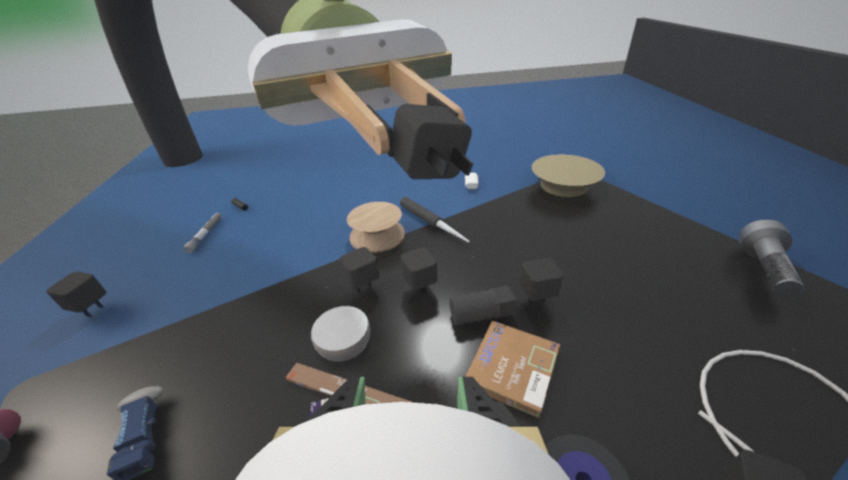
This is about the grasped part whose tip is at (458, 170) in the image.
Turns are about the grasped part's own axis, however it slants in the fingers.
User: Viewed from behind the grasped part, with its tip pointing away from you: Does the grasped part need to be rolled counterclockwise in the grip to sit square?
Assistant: no
